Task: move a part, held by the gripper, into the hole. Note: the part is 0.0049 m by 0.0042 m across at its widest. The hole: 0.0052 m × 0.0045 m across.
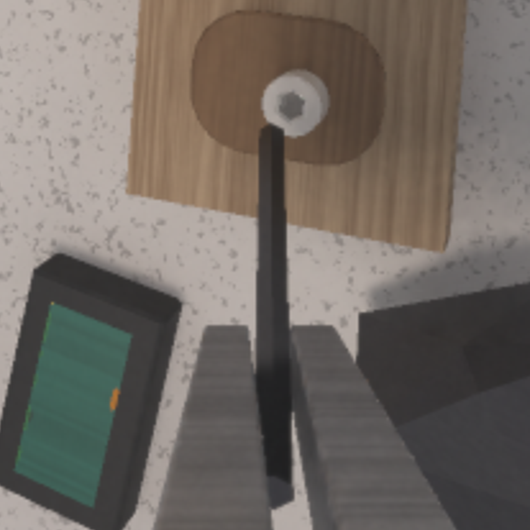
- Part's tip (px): (271, 134)
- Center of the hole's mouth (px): (290, 106)
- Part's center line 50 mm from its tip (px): (272, 318)
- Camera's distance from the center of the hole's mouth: 20.4 cm
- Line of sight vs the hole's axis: 18 degrees
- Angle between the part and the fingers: 14 degrees
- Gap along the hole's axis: 10 mm
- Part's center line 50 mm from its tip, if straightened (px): (169, 219)
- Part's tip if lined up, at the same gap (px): (275, 118)

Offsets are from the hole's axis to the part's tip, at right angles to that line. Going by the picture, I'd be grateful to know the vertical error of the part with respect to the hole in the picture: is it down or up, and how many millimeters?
Down, 3 mm

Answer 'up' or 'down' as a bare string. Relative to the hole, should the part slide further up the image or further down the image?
up

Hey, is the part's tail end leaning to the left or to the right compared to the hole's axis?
Right

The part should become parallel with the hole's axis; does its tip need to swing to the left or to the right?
Right

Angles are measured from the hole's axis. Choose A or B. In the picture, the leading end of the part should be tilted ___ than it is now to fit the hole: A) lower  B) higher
A

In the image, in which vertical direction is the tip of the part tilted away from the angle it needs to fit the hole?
Up
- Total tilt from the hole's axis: 21 degrees
